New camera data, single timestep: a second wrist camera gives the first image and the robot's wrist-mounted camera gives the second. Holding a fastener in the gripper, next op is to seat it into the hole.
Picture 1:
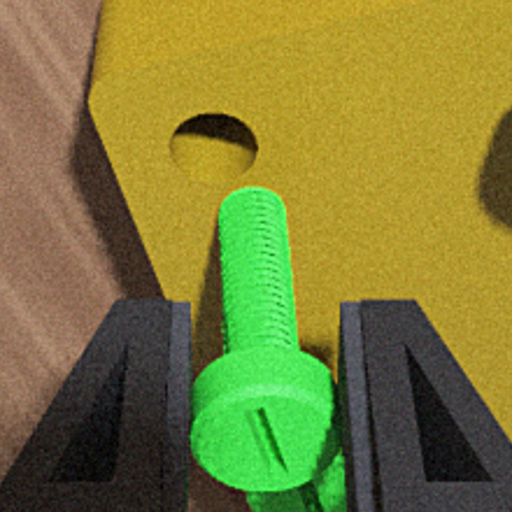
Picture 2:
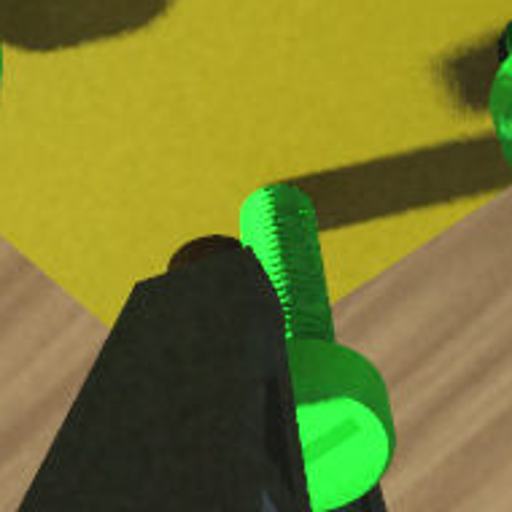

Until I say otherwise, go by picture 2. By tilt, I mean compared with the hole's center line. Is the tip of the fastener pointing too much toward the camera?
No
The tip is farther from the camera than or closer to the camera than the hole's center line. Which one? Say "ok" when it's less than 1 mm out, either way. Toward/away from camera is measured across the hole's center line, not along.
closer
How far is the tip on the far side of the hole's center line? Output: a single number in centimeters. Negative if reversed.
-0.52
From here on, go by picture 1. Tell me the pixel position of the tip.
(251, 211)
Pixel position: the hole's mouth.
(213, 148)
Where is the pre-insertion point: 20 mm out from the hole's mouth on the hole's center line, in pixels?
(209, 312)
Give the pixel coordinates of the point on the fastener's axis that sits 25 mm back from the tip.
(266, 429)
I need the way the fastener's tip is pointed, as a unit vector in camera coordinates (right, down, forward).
[-0.04, -0.55, 0.84]
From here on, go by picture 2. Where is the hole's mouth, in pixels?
(214, 272)
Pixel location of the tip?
(277, 214)
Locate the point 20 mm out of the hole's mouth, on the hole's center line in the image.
(229, 457)
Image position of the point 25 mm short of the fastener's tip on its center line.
(306, 438)
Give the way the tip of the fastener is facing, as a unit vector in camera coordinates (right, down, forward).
[-0.09, -0.49, 0.87]
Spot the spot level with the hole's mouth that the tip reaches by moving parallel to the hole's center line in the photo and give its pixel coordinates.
(276, 212)
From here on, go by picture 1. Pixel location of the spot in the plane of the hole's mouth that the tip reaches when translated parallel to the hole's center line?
(251, 209)
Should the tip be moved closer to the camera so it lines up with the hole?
yes
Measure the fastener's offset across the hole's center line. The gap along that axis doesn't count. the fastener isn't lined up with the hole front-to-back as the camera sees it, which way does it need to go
forward, toward the camera
